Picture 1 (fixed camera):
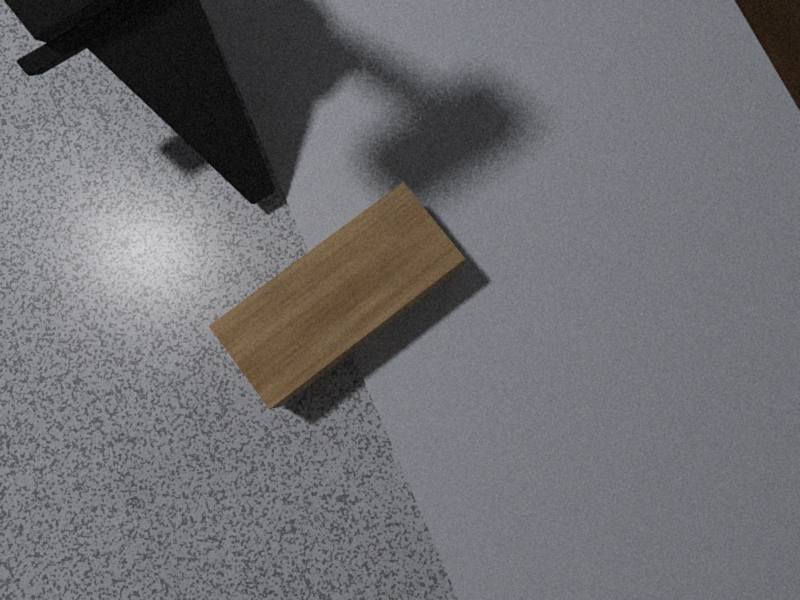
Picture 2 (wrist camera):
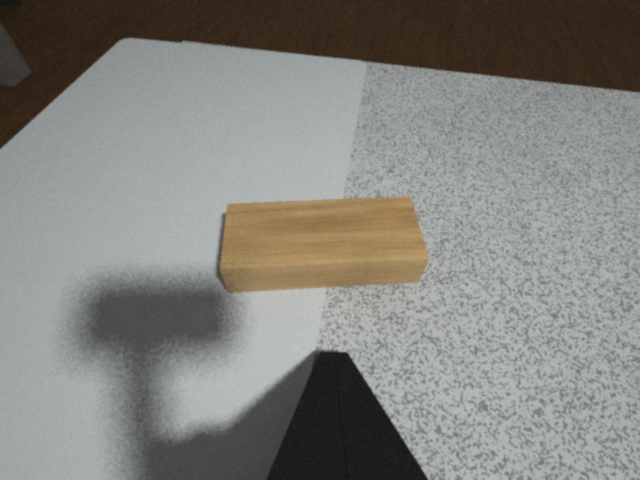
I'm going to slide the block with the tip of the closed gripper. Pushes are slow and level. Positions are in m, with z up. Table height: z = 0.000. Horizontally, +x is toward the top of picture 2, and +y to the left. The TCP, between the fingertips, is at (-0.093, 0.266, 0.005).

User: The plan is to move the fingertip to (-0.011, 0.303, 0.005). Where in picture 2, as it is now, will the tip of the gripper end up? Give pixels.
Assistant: (266, 218)

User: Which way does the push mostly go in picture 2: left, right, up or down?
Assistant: up

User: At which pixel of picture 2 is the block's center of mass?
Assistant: (322, 242)

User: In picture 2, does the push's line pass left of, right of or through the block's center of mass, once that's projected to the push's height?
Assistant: Left of it

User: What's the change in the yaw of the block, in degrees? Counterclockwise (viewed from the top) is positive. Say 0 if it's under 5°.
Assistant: -44

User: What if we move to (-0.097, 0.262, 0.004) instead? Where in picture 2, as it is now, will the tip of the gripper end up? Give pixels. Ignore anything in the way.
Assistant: (341, 364)

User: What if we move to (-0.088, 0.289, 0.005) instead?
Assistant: (283, 345)
